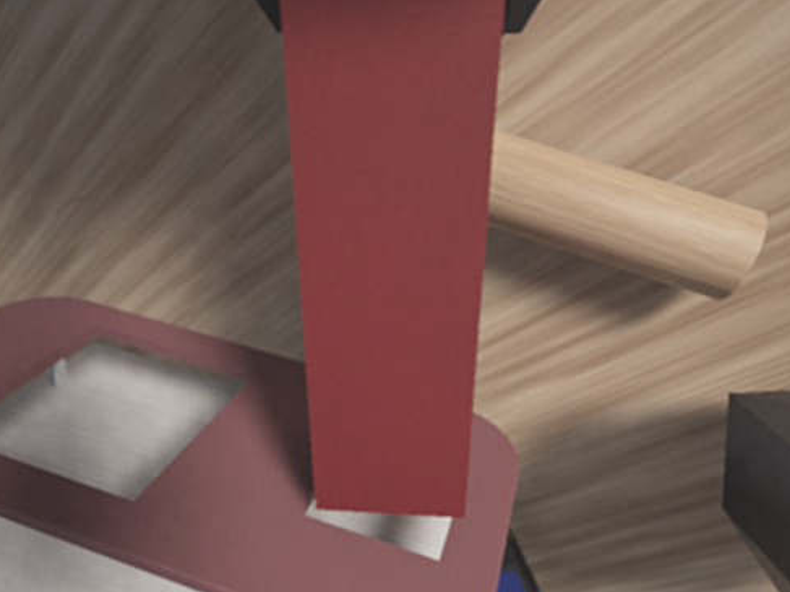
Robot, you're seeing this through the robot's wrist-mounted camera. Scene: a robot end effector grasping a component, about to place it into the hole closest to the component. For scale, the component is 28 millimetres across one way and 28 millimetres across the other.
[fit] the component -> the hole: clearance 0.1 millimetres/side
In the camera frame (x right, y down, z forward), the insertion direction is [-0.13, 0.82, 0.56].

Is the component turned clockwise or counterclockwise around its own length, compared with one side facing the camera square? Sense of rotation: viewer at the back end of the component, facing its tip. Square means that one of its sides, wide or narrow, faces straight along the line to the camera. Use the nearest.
Clockwise
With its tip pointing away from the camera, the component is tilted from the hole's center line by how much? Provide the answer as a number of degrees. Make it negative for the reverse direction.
-6.8
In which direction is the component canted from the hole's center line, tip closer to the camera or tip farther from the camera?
Closer
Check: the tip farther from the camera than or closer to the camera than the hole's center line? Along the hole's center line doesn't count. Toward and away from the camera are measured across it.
Farther
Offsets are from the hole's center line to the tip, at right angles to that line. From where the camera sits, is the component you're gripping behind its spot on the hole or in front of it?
Behind
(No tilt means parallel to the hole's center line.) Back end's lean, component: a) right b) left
b
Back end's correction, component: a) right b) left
a
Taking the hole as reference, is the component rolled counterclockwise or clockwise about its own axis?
Counterclockwise
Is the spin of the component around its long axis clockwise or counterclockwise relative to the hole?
Counterclockwise
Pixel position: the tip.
[395, 469]
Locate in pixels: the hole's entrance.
[390, 486]
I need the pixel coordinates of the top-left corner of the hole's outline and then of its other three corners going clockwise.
[351, 428], [468, 463], [438, 560], [299, 513]
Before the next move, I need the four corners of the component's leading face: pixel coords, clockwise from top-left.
[339, 430], [461, 436], [464, 518], [315, 509]
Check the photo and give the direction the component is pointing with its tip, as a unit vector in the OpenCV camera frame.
[-0.01, 0.89, 0.45]
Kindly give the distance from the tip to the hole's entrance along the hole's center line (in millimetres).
4
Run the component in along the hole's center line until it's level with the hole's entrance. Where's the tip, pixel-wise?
[393, 482]
